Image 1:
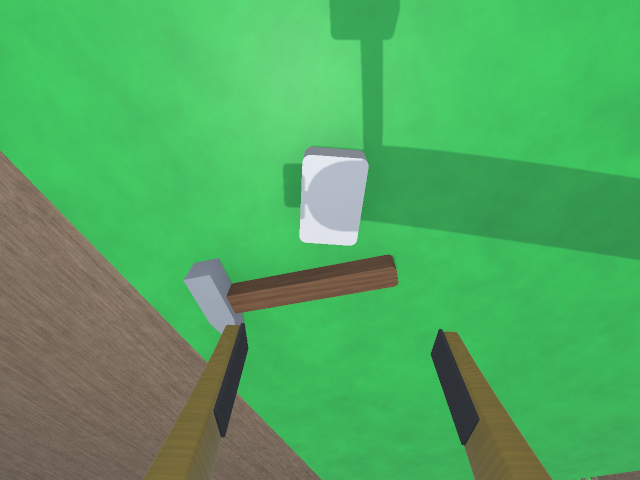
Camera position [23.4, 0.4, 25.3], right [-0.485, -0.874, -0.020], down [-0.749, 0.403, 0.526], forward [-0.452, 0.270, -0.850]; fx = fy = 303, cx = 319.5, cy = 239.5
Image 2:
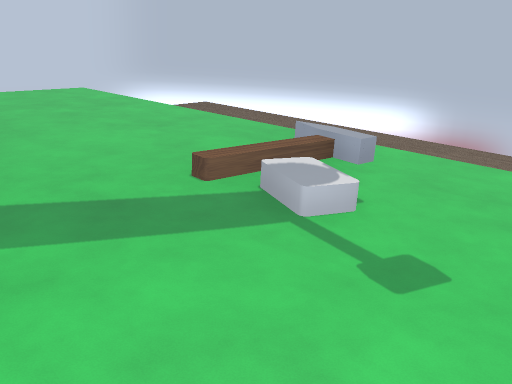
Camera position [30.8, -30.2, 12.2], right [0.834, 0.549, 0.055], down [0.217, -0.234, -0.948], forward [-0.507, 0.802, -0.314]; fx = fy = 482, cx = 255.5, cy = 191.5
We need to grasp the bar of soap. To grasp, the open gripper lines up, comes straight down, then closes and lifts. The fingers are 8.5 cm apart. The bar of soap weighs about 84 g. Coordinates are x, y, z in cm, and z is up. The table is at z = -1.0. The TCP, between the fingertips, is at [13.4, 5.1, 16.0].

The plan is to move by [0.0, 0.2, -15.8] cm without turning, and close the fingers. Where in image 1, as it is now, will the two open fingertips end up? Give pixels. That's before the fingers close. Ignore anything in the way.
[284, 197] and [378, 199]

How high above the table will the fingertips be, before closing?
1.1 cm

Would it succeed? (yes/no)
yes

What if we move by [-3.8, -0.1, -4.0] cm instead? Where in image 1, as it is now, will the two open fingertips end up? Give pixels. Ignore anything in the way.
[298, 320] and [435, 324]

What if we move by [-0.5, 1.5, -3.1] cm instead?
[242, 305] and [394, 309]

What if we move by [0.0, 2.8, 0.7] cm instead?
[193, 368] and [378, 374]

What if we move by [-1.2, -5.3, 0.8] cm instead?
[365, 327] and [577, 333]

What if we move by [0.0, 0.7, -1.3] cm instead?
[241, 319] and [412, 324]

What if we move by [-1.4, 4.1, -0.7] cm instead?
[202, 365] and [362, 370]

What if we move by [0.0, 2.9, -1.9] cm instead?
[209, 325] and [369, 330]

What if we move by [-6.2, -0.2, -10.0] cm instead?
[321, 284] and [424, 287]
